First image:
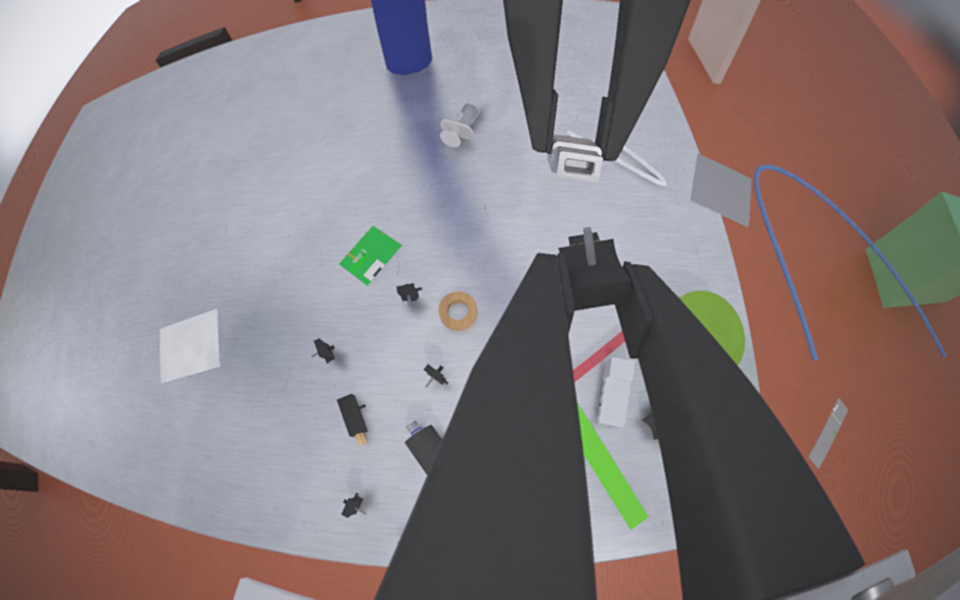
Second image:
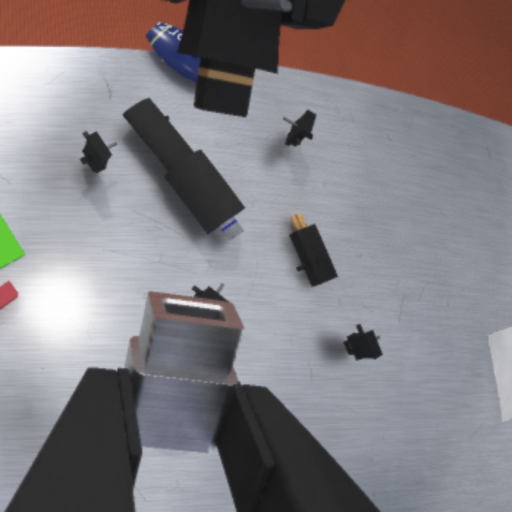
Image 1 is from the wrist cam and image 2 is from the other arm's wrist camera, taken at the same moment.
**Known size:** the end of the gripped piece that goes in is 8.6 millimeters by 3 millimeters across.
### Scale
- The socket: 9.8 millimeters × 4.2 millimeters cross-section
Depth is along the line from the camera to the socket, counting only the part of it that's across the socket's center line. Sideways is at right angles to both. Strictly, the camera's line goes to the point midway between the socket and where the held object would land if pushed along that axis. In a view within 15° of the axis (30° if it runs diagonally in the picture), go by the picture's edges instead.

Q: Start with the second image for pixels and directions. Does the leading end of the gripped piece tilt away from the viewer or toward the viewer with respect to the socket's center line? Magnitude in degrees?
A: Toward, 2 deg
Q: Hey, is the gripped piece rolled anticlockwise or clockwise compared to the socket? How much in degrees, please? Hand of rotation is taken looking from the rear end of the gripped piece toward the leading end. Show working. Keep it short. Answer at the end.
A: Across its leading end, its midline runs from [198, 109] to [241, 116]
Matched to the socket, that would run from [195, 107] to [244, 117]
So it's rolled about 18° anticlockwise
Answer: Anticlockwise, 18 deg
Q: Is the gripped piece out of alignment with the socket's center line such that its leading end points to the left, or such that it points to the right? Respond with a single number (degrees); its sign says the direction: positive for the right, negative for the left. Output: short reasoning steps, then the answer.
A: Leading end at [220, 112]
10 mm back along its center line: [229, 52]
If it were straight, that would be at [230, 52]
The difference has a component of 0.3 px to the left
At about 6.51 px/mm, that's 0.3 / 6.51 = 0.0 mm
Its rear end leans asin(0.0 / 10) = 0° that way
Answer: 0
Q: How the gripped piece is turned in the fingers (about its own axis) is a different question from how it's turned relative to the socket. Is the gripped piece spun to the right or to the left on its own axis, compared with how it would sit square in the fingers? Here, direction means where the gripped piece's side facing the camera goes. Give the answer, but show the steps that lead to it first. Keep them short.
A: Across its leading end, its midline runs from [198, 109] to [241, 116]
Square in the fingers, that would run from [195, 107] to [244, 117]
So it's rolled about 18° to the right
Answer: Right
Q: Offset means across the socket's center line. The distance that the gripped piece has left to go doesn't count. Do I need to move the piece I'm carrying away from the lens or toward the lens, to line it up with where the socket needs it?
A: I need to move it toward the lens.
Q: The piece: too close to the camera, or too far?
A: Too far
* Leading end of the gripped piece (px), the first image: [583, 238]
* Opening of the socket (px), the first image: [579, 167]
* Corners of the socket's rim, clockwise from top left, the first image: [566, 159], [594, 163], [592, 174], [564, 171]
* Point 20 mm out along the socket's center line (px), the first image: [589, 184]
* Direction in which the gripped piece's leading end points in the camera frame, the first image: [0.08, -0.58, 0.81]
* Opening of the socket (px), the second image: [195, 309]
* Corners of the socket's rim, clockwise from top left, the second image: [163, 299], [221, 307], [227, 320], [167, 311]
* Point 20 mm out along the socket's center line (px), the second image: [222, 189]
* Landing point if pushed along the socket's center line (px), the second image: [188, 274]
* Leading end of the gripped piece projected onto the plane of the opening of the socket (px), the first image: [570, 203]
